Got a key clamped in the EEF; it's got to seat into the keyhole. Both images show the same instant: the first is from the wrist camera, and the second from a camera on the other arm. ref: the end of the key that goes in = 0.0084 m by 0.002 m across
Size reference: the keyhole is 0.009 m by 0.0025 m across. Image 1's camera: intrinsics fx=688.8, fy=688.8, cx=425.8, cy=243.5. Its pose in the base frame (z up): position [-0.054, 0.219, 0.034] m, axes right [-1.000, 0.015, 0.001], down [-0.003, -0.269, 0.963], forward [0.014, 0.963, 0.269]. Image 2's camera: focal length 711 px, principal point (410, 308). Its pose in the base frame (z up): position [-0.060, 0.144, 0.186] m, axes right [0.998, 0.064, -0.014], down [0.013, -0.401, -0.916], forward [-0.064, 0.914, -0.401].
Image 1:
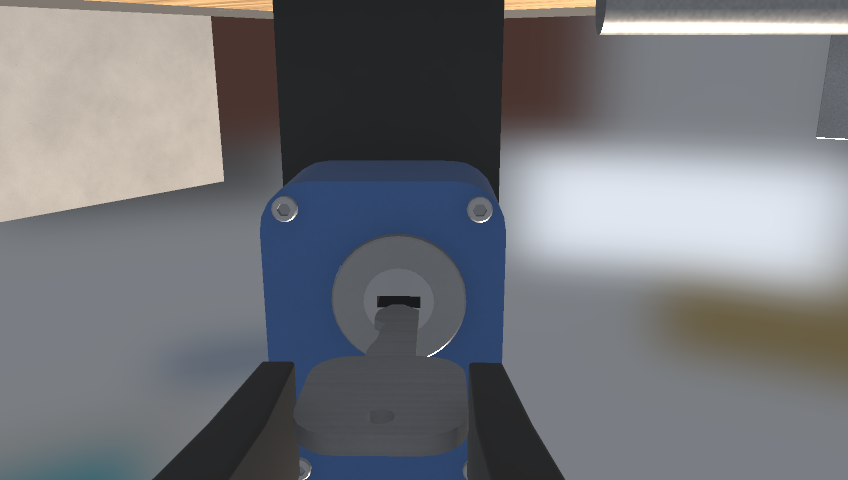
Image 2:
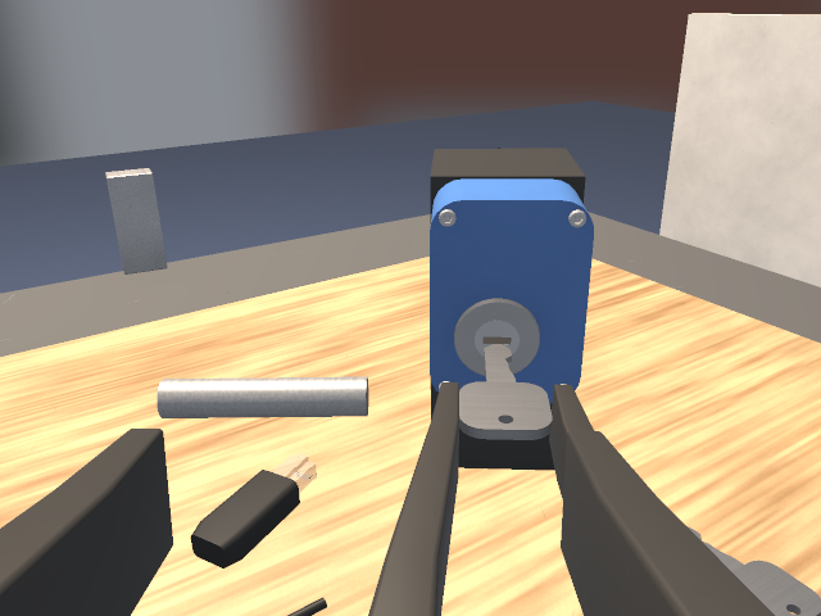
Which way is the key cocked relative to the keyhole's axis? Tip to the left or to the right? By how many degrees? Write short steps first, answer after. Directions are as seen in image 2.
Tip at (497, 346)
30 mm back along its center line: (502, 395)
If it were straight, that would be at (502, 395)
The difference has a component of 0.1 px to the right
At about 3.6 px/mm, that's 0.1 / 3.6 = 0.0 mm
Its back end leans asin(0.0 / 30) = 0° that way
Answer: 0°
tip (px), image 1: (398, 309)
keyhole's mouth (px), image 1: (398, 301)
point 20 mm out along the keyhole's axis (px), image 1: (392, 341)
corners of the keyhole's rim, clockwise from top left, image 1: (376, 296), (420, 296), (420, 307), (377, 307)
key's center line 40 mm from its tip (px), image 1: (382, 409)
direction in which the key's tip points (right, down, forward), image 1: [0.02, -0.27, 0.96]
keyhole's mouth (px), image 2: (497, 340)
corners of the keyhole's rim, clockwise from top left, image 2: (483, 336), (511, 337), (510, 344), (483, 343)
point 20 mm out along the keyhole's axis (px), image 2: (500, 370)
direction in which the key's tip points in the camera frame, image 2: [0.06, -0.40, 0.91]
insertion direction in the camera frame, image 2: [0.06, -0.40, 0.91]
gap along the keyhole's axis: 4.4 mm
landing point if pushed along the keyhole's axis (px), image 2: (496, 340)
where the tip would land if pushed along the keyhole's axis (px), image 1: (399, 301)
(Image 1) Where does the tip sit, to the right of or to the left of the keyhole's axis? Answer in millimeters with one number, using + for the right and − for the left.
+0.1
